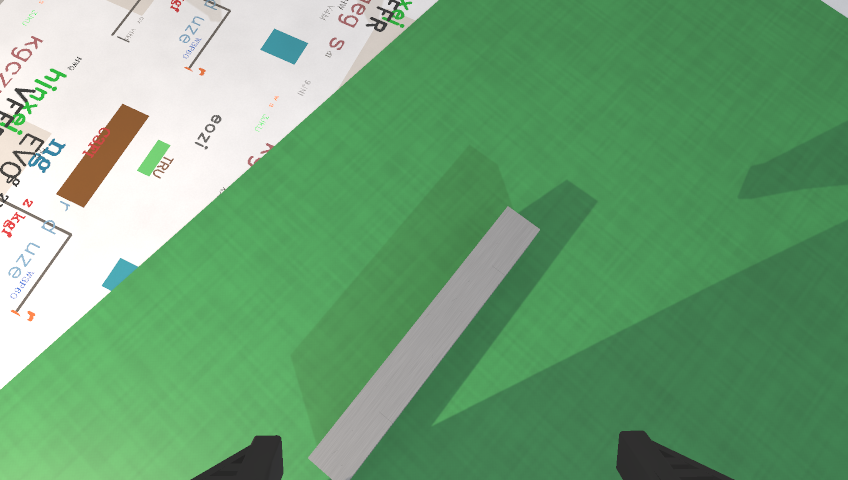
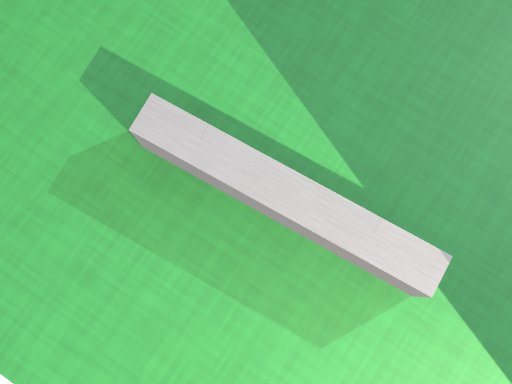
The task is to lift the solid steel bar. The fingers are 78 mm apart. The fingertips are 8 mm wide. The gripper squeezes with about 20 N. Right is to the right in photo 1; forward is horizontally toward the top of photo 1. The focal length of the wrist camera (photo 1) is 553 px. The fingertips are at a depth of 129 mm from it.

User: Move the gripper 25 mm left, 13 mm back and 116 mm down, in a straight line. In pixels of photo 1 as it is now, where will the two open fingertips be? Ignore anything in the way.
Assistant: [279, 467] and [463, 464]

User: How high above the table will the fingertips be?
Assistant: 33 mm

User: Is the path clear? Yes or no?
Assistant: Yes

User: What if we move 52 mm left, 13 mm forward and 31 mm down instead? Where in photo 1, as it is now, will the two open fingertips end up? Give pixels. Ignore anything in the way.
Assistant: [127, 397] and [397, 394]

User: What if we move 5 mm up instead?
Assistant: [278, 455] and [624, 451]

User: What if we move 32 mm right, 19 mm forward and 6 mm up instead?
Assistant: [423, 370] and [753, 367]

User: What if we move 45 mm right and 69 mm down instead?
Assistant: [453, 440] and [671, 437]

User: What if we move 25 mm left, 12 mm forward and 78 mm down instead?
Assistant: [264, 404] and [473, 402]
